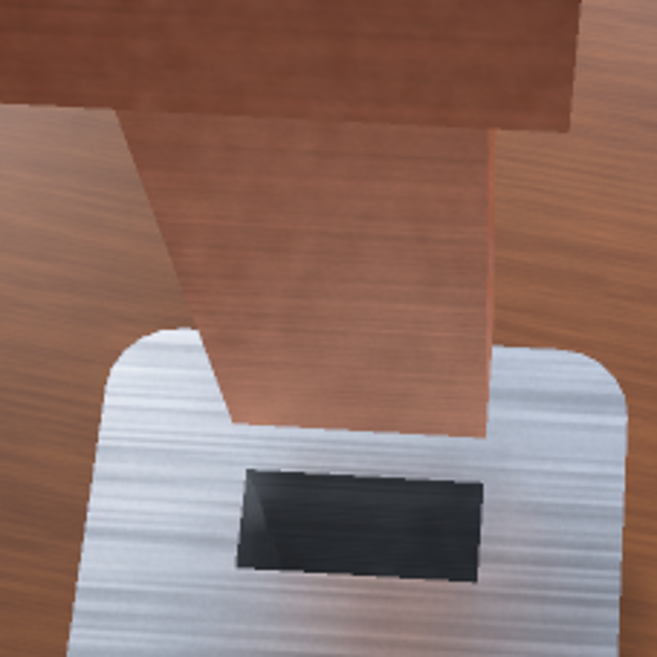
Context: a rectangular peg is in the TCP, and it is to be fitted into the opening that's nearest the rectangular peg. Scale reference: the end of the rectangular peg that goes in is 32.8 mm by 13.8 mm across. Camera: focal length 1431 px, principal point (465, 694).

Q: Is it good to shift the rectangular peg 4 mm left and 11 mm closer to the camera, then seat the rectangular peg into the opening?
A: Yes. It's already straight, so go ahead.
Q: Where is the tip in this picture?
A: (363, 382)
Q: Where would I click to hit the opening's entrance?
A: (360, 525)
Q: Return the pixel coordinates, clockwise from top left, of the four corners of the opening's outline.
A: (246, 469), (484, 482), (477, 582), (235, 568)
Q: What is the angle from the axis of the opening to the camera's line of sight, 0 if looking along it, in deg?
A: 22°
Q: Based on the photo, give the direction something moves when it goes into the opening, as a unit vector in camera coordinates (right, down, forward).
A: [0.01, 0.26, 0.97]
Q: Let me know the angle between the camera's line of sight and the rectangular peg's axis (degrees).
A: 28°
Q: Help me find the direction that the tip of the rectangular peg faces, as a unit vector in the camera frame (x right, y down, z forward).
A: [0.01, 0.26, 0.97]
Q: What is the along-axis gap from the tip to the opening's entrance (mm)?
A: 21 mm
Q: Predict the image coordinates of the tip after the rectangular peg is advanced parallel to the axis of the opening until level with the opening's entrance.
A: (375, 450)
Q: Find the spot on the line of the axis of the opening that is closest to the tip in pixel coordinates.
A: (347, 464)
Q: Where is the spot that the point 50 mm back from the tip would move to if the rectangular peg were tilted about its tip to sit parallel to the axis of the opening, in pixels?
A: (322, 139)
